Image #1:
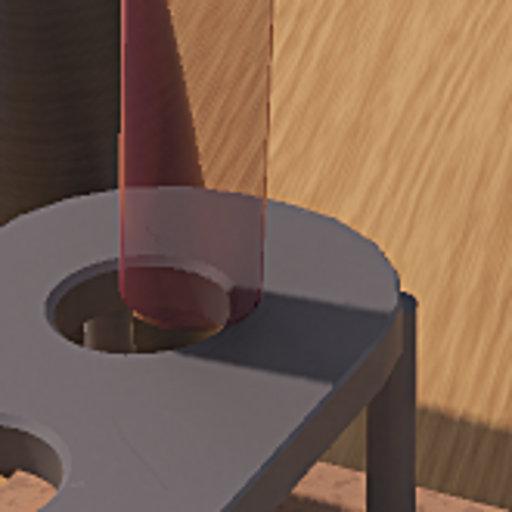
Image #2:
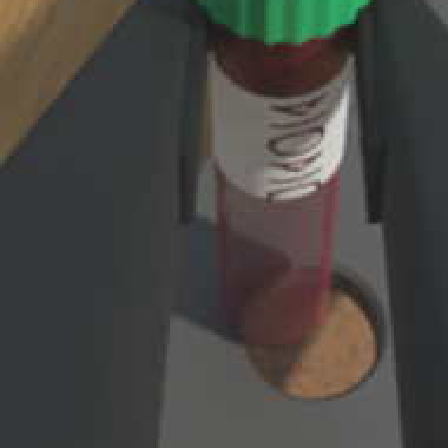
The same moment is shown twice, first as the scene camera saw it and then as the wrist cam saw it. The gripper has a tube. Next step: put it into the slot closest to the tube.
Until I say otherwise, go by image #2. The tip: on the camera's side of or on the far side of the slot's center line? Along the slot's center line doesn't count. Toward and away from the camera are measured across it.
far side
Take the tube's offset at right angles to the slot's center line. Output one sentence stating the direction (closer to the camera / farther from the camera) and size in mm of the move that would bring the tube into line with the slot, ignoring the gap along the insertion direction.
Move it 1.9 mm closer to the camera.
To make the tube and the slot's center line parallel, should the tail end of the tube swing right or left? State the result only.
right
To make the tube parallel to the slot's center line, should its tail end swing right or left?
right
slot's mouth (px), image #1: (141, 303)
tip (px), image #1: (191, 301)
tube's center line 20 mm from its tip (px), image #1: (195, 88)
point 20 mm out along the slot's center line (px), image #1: (126, 98)
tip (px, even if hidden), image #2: (274, 297)
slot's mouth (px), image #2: (312, 326)
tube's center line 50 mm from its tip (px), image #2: (280, 63)
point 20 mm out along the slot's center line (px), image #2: (330, 242)
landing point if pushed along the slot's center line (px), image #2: (273, 303)
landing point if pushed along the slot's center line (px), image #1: (192, 316)
